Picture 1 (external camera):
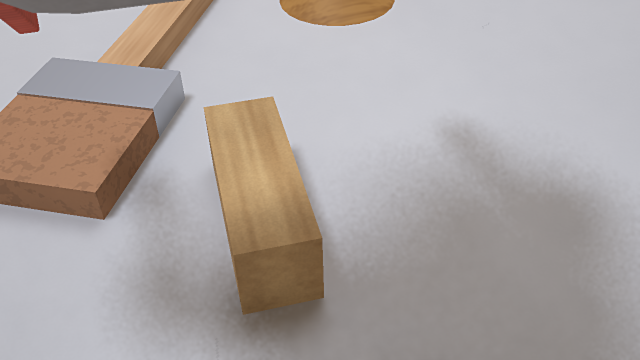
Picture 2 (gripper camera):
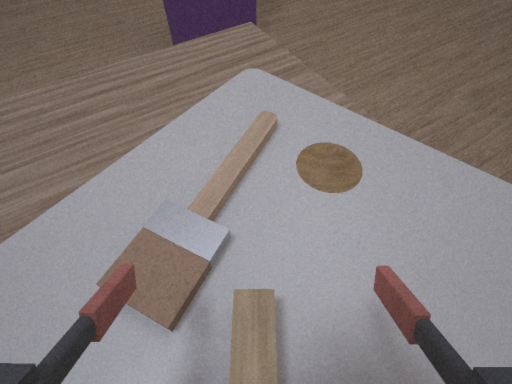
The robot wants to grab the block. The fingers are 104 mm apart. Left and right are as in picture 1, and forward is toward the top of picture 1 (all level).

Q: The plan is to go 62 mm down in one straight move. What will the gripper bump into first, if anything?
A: The paintbrush
